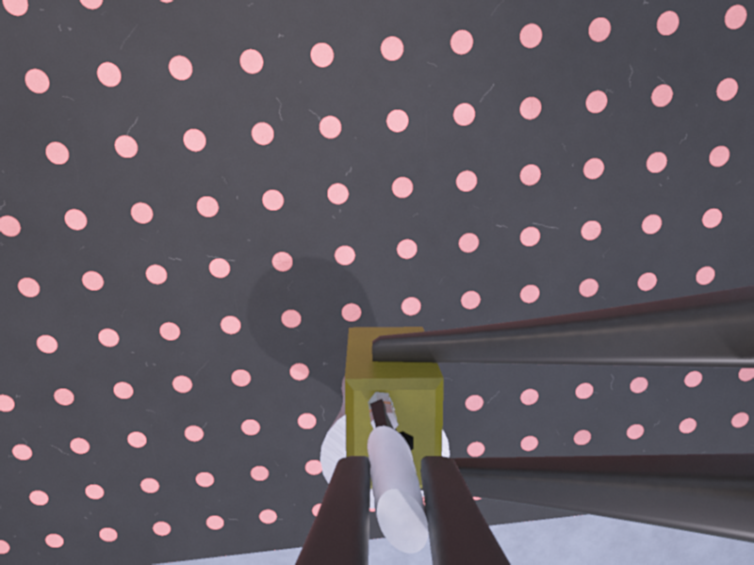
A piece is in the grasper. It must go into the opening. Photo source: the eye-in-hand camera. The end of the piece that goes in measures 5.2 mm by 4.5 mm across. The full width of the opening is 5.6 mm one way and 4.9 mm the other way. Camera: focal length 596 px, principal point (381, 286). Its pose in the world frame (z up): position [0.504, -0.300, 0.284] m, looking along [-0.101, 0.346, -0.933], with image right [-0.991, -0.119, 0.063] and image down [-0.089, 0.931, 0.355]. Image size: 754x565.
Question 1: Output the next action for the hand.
Swing the piece's back end 2° left, pivoting on its tip. Turn it 23° clockwise, as seen from its back end. Move the piece 3.5 mm right and 10.1 mm away from the camera. Then guide it straight in.
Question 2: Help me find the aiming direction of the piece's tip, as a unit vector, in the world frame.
[-0.01, 0.17, -0.99]
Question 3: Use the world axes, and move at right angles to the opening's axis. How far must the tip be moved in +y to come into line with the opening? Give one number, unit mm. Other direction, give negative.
+8.9
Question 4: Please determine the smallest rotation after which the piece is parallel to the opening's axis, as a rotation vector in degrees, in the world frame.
[1, 2, 0]
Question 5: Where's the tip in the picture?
(380, 402)
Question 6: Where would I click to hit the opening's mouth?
(402, 443)
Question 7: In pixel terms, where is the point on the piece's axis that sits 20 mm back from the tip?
(388, 446)
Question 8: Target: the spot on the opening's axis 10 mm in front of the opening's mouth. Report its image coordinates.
(405, 465)
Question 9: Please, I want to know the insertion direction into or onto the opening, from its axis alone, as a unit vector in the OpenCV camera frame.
[-0.03, -0.18, 0.98]
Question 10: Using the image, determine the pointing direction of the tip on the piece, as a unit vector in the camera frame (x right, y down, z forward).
[-0.07, -0.19, 0.98]
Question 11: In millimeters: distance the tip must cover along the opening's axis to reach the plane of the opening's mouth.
1.3 mm
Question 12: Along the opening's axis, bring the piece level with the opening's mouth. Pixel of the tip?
(380, 400)
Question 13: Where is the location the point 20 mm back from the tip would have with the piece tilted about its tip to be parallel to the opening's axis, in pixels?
(384, 445)
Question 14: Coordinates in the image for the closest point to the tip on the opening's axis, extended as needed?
(402, 445)
